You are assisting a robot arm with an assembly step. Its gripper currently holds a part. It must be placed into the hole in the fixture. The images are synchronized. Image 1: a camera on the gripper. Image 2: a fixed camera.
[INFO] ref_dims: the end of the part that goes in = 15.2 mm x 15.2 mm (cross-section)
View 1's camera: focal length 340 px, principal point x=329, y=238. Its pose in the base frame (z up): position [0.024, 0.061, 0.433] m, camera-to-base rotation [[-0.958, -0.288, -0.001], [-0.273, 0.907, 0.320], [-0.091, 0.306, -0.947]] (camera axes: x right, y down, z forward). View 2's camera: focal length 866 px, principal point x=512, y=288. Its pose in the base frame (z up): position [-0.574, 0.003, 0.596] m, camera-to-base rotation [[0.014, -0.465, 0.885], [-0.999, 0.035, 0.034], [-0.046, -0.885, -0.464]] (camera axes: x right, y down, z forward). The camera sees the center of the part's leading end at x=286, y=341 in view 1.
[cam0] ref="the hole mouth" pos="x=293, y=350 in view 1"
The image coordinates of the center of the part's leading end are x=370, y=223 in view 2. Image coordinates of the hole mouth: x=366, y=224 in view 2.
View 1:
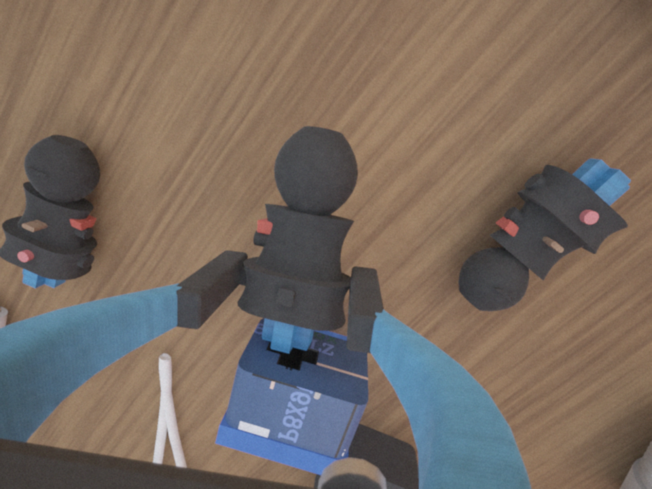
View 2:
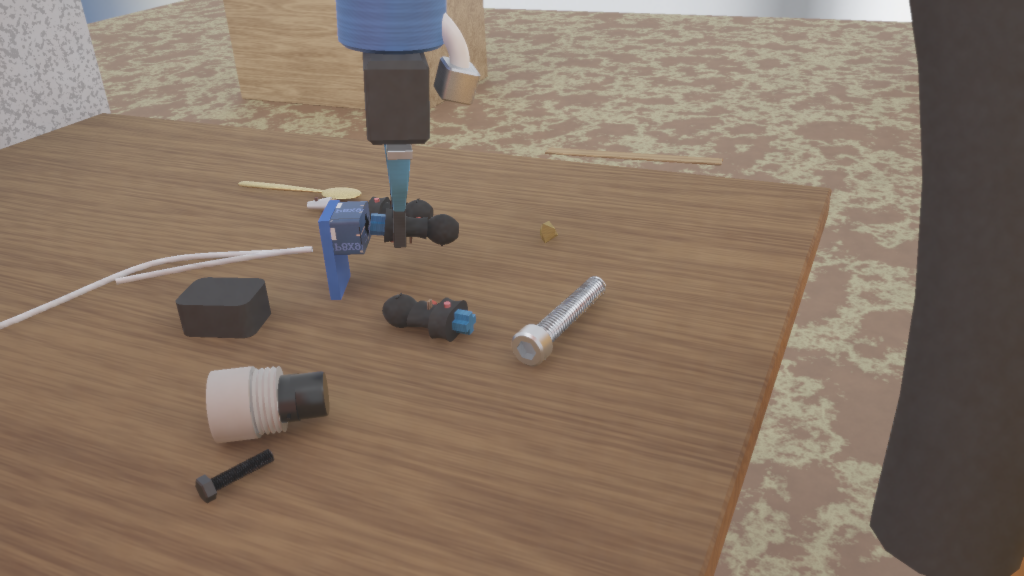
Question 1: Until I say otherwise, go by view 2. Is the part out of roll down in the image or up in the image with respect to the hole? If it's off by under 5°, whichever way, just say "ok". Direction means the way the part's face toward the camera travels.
up

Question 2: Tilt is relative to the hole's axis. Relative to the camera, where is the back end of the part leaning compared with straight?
Away from the camera

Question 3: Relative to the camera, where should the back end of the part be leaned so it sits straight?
Toward the camera

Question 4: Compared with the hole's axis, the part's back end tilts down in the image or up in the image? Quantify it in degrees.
7° down

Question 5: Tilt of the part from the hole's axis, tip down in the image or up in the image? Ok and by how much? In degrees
7° up

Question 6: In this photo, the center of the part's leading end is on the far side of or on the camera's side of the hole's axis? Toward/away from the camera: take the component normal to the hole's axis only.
far side

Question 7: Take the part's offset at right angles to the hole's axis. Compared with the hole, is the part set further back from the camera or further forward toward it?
Further back

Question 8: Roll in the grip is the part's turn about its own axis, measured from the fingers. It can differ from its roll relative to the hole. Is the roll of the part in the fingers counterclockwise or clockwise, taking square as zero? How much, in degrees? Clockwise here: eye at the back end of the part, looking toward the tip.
6° clockwise
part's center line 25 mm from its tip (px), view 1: x=299, y=267
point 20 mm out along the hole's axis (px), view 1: x=309, y=297
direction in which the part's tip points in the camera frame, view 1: [-0.18, 0.97, 0.15]
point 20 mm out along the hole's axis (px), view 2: x=393, y=223
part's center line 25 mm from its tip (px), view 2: x=403, y=226
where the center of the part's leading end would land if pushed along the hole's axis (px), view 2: x=367, y=224
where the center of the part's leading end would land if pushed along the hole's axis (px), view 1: x=285, y=346
